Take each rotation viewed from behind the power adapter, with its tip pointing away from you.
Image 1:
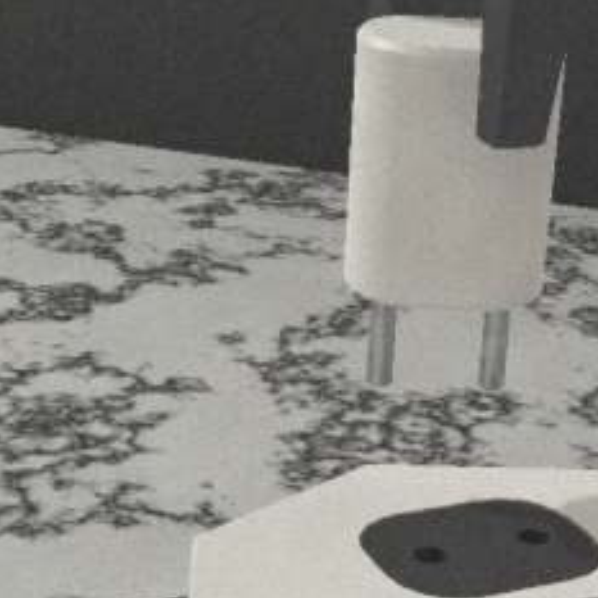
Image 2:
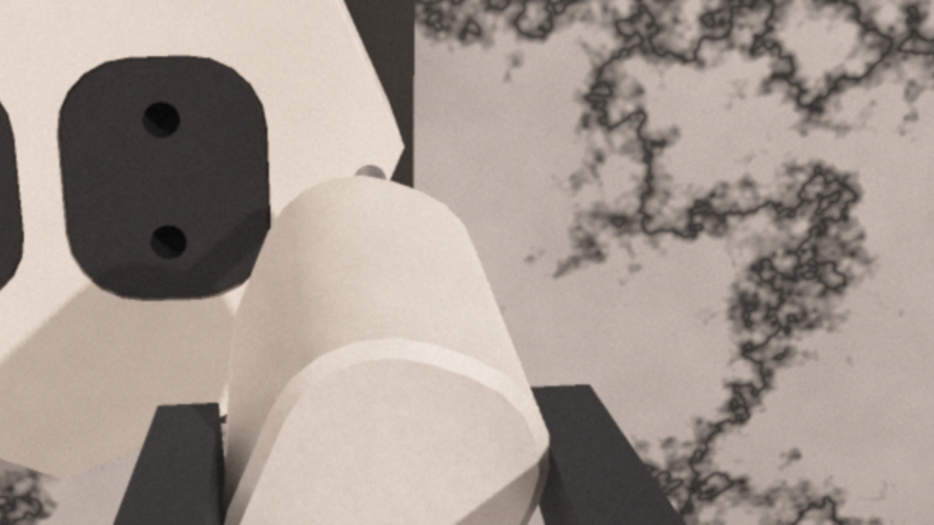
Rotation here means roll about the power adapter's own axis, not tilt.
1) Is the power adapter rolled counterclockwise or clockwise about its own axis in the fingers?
clockwise
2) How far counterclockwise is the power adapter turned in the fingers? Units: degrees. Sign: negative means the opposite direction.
-25
